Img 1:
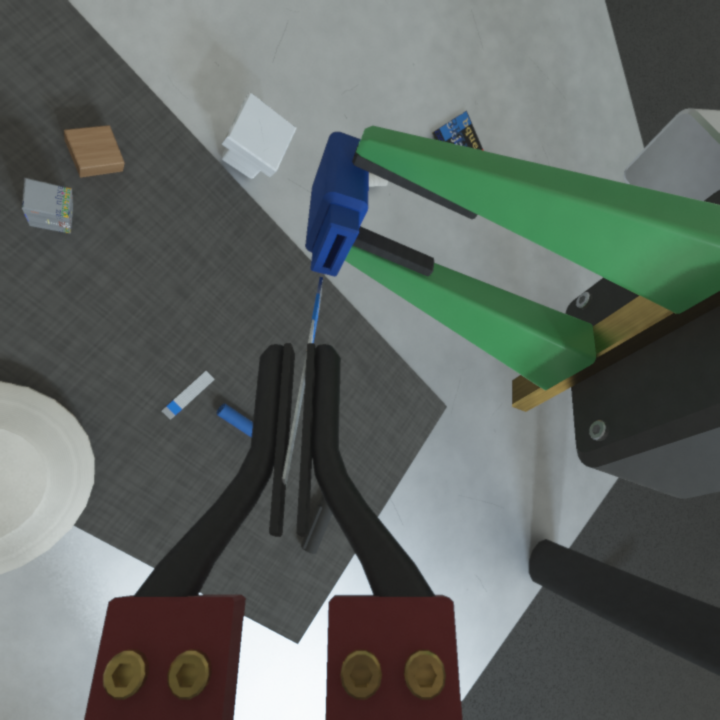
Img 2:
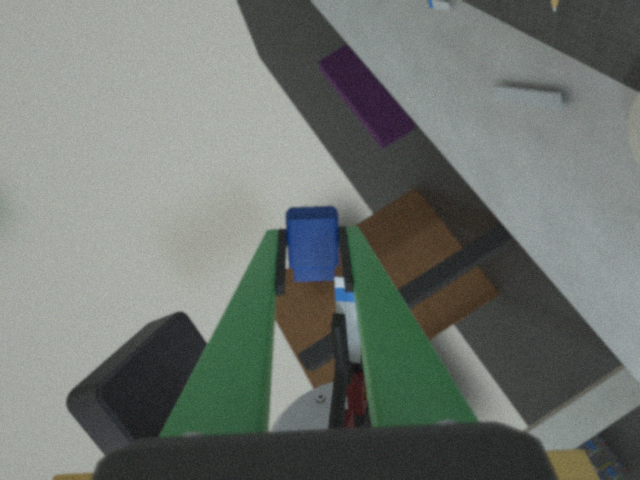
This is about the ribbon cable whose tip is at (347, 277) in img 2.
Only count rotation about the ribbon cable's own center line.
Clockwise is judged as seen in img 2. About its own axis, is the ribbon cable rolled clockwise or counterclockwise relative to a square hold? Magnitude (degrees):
counterclockwise, 8.3°
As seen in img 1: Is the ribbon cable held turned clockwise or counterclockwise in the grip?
clockwise
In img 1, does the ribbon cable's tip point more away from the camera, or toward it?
away
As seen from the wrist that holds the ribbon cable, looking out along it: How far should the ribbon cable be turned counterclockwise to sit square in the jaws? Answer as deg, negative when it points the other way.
+8.3
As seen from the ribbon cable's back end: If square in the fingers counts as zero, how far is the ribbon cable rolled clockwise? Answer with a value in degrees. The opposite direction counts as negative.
+8.3
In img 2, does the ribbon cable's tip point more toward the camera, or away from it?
toward
